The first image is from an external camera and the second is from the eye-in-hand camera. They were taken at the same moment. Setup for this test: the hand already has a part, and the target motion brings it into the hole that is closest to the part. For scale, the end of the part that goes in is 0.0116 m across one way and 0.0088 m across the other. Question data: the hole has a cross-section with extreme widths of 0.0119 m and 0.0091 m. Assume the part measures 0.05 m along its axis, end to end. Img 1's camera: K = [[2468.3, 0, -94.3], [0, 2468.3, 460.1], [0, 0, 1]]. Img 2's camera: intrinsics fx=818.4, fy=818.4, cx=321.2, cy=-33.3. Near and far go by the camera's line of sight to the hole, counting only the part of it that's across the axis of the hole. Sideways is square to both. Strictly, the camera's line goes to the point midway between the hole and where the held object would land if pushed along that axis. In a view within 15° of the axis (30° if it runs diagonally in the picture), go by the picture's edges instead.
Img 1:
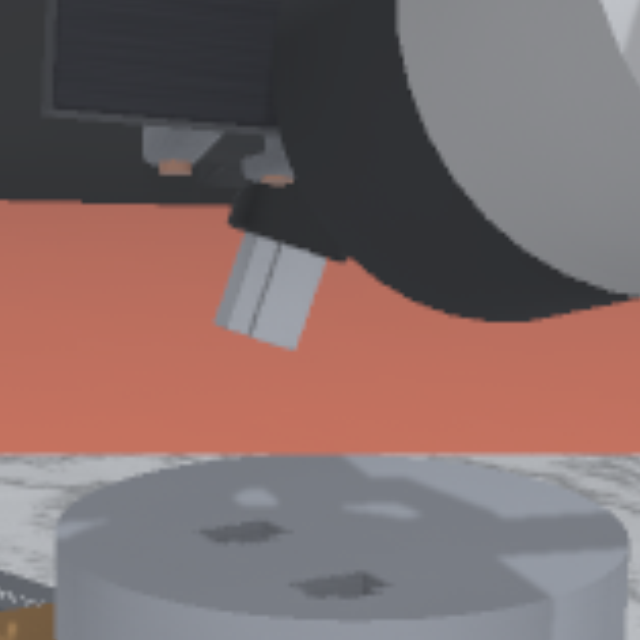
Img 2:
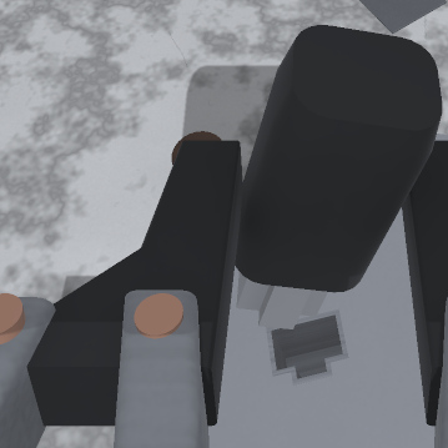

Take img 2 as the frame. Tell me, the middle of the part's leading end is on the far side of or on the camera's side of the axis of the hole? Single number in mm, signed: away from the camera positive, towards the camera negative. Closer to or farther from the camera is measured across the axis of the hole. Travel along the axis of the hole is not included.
-3.5

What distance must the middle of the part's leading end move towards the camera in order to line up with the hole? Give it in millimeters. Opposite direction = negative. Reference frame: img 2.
-3.5

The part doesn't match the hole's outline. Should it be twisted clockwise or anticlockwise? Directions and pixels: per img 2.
anticlockwise

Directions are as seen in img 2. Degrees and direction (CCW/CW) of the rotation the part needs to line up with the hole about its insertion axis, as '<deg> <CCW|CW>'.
11 CCW

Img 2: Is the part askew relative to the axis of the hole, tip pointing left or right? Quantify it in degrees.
21° left

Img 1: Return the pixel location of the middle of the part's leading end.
(253, 337)

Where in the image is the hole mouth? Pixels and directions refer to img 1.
(241, 531)

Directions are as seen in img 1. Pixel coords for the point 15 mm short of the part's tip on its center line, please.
(286, 244)

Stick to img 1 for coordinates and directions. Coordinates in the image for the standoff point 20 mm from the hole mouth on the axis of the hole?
(241, 409)

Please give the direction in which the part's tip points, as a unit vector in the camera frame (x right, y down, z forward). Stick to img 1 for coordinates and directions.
[-0.31, 0.94, 0.11]

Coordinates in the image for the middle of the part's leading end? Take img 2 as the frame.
(276, 291)

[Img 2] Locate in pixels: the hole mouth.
(306, 342)

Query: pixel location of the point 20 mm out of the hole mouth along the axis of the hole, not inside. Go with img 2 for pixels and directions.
(287, 298)

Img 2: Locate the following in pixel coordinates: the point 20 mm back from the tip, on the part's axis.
(306, 220)

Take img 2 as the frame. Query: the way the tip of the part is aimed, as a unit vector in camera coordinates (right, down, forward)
[-0.23, 0.72, 0.65]

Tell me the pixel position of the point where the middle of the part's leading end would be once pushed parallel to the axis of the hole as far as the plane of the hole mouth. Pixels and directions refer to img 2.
(310, 363)

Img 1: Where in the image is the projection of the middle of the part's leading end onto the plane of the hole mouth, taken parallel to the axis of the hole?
(253, 537)

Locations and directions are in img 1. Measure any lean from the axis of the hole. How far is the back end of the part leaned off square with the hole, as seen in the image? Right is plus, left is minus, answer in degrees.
19°
